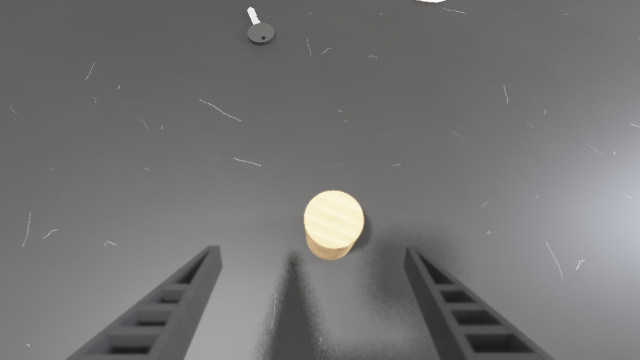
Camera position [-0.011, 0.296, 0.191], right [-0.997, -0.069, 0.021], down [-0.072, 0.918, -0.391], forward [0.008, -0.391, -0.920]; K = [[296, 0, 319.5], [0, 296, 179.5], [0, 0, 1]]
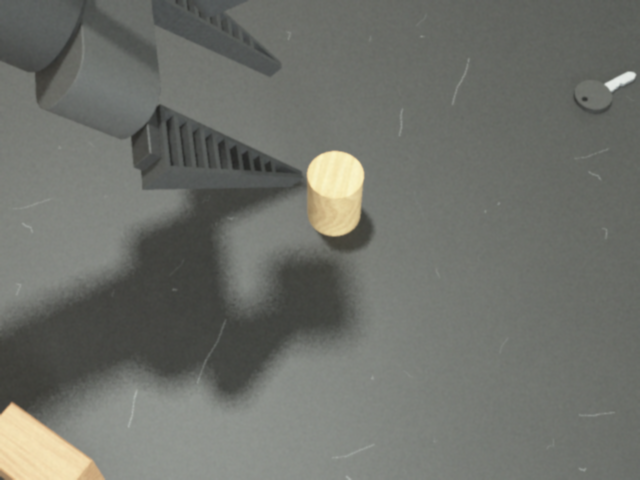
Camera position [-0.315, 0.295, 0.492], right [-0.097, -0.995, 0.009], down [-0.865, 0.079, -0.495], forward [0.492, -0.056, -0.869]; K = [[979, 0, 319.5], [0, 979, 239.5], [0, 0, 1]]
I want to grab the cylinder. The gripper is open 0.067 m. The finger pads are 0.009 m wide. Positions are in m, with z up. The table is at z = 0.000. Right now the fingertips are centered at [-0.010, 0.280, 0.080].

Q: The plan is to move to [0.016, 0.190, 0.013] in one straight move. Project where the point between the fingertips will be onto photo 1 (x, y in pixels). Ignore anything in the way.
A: [286, 136]

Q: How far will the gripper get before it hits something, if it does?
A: All the way

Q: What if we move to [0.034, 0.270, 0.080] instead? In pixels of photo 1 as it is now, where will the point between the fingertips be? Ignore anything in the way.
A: [199, 221]

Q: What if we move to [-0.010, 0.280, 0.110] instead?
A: [313, 240]

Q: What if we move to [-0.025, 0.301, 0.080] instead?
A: [354, 323]
